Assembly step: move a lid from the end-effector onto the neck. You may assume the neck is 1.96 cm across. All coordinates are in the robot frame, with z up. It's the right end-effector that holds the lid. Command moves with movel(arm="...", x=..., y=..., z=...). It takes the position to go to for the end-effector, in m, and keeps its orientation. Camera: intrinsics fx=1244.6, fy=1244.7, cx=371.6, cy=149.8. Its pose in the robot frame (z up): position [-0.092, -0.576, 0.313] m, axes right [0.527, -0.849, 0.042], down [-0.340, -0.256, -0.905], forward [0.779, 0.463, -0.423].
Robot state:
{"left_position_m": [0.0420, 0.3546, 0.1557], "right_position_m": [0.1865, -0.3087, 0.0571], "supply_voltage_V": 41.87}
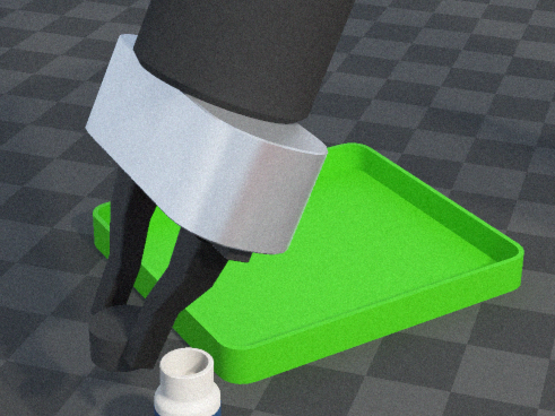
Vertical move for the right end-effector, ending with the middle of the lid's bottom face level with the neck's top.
movel(arm="right", x=0.1865, y=-0.3087, z=0.0531)
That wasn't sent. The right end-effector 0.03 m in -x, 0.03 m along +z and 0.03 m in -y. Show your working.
Now at [0.1865, -0.3087, 0.0571]
Move by [-0.0300, -0.0300, 0.0300]
x: 0.1865 - 0.0300 = 0.1565
y: -0.3087 - 0.0300 = -0.3387
z: 0.0571 + 0.0300 = 0.0871
Answer: movel(arm="right", x=0.1565, y=-0.3387, z=0.0871)
